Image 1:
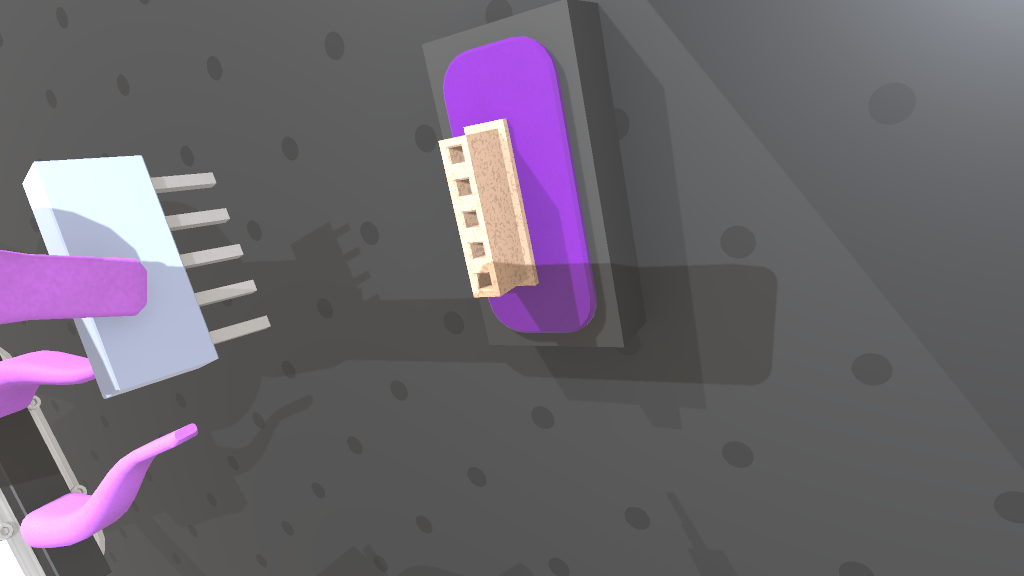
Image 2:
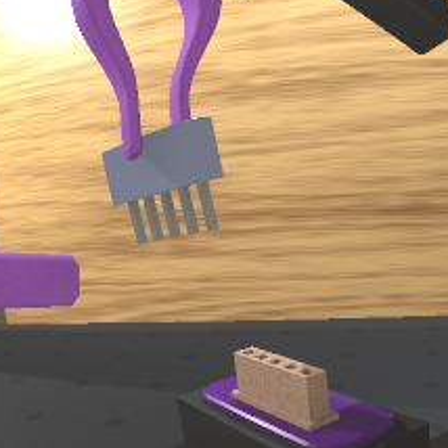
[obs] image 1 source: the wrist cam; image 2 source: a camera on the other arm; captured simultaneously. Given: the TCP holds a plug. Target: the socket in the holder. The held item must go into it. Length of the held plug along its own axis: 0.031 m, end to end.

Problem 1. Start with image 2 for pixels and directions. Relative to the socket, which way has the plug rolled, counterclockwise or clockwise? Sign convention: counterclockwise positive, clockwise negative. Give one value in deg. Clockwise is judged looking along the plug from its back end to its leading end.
16.4

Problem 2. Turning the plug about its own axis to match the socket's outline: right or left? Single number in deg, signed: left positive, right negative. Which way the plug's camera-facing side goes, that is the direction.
16.4

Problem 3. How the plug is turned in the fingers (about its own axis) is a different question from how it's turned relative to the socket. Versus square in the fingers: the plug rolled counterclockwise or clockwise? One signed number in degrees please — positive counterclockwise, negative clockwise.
19.5

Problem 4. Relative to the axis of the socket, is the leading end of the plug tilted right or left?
right

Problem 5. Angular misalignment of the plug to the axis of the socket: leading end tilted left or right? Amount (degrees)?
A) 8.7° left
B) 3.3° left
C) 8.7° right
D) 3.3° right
C

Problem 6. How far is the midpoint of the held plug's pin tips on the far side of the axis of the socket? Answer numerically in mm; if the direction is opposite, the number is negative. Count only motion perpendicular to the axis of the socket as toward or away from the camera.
-8.5

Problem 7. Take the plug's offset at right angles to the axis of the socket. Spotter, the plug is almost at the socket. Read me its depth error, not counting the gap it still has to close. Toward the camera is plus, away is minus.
+8.5 mm

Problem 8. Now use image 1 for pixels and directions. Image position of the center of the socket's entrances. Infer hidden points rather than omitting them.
[470, 220]

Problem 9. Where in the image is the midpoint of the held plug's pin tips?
[239, 251]

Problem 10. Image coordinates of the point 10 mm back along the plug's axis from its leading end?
[191, 260]

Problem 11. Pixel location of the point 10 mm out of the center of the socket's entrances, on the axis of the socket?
[446, 230]

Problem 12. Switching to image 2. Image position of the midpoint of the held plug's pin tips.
[175, 237]

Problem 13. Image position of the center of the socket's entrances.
[276, 361]

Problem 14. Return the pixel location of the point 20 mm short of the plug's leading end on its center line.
[160, 171]

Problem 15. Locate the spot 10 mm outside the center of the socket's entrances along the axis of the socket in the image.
[273, 331]

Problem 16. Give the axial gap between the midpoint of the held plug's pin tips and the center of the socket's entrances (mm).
44.5

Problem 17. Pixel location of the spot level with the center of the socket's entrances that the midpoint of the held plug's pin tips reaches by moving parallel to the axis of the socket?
[193, 379]

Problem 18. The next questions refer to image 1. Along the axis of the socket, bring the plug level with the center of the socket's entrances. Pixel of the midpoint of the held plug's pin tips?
[380, 205]

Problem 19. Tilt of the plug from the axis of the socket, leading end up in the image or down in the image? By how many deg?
6.9° down

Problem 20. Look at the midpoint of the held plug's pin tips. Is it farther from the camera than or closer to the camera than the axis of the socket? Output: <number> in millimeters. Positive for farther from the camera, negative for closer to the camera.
26.4
